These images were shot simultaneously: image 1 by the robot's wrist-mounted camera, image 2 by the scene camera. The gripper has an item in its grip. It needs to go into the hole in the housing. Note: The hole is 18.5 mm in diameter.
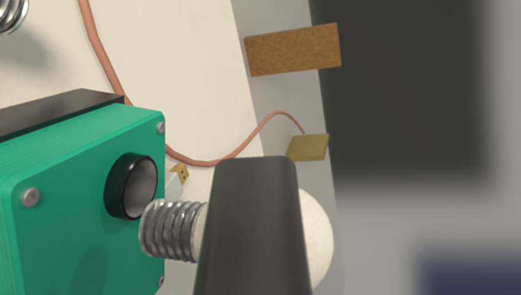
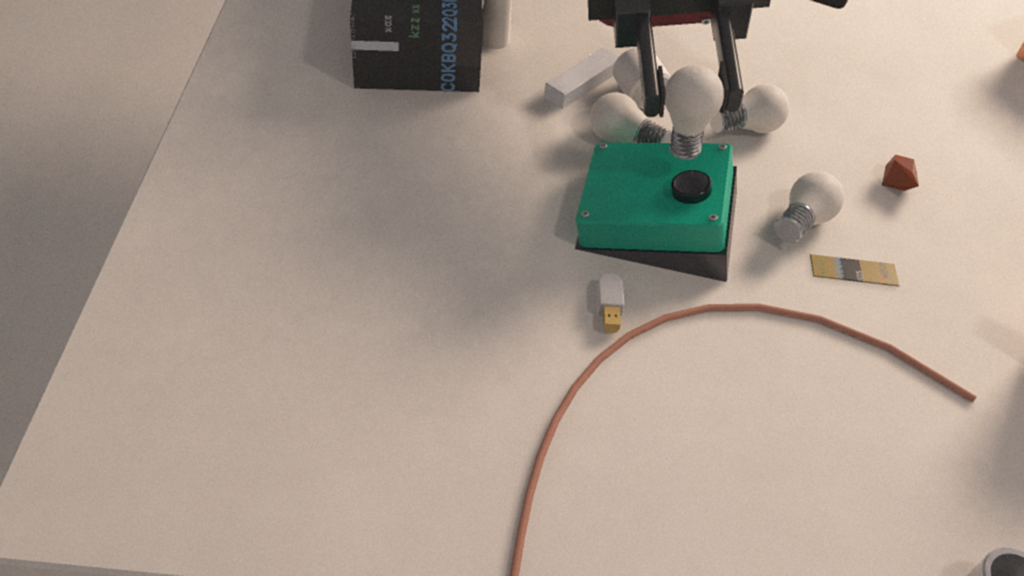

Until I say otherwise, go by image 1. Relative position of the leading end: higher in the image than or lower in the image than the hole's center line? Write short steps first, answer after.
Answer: Leading end at [154, 227], hole at [141, 188]
Gap along the axis ≈ 11.9 mm
Pushed straight in, it lands at [118, 217]
Its miss has a component of 33.9 px toward the bottom of the picture
Scale that way ≈ 3.34 px/mm
Offset = 33.9 / 3.34 = 10.1 mm
So: lower

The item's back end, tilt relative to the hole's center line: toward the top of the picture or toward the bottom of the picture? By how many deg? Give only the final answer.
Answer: up, 7°

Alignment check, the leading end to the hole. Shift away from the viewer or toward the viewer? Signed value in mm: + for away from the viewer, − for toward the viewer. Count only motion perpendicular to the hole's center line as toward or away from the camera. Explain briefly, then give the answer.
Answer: Image 1: leading end at [154, 227], hole at [141, 188]
Image 2: leading end at [684, 150], hole at [691, 182]
Let g be the gap along the axis, d the offset away from image 1's camera, and s the offset downward in image 1
s ≈ 10.2 mm
In image 1 it looks 6.5 mm out along the axis: 0.88 g + 0.48 d - 0.02 s = 6.5
In image 2 it looks 17.3 mm out along the axis: 0.76 g - 0.49 d + 0.44 s = 17.3
Solving: g = 11.9 mm, d = -7.8 mm
So: 7.8

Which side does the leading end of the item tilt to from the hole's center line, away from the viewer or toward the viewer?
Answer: away
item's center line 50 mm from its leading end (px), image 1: [329, 247]
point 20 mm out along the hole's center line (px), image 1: [198, 201]
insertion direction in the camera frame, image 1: [-0.96, -0.18, 0.23]
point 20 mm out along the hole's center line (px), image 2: [689, 153]
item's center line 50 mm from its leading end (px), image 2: [697, 71]
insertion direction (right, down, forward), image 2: [0.17, 0.68, 0.71]
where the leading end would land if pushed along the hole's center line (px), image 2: [685, 167]
